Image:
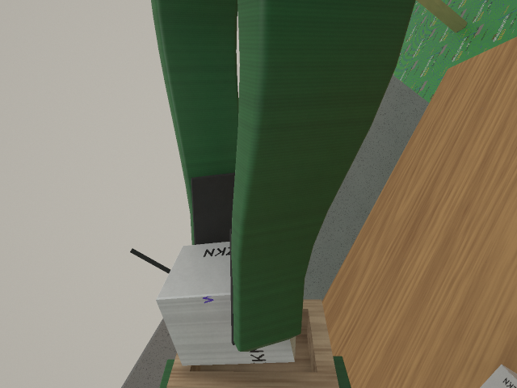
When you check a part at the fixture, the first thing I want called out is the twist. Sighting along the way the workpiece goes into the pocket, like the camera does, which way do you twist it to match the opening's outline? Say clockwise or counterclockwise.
counterclockwise
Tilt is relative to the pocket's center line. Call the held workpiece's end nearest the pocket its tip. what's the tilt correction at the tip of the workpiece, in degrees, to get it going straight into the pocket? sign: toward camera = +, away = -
+4°
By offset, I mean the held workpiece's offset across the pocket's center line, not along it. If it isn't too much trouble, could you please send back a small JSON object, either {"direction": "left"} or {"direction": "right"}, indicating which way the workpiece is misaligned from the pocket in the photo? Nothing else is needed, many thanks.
{"direction": "left"}
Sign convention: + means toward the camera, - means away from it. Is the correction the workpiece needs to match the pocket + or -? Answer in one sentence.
The correction is -.
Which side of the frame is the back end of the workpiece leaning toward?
Left
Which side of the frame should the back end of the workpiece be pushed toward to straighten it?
Right
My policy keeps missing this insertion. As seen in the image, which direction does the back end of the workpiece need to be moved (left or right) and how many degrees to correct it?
Right, 10 degrees
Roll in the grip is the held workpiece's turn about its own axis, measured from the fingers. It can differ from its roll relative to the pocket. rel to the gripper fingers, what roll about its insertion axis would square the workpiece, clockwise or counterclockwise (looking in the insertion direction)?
counterclockwise
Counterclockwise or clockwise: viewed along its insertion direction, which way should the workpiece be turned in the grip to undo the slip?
It should be turned counterclockwise in the grip.
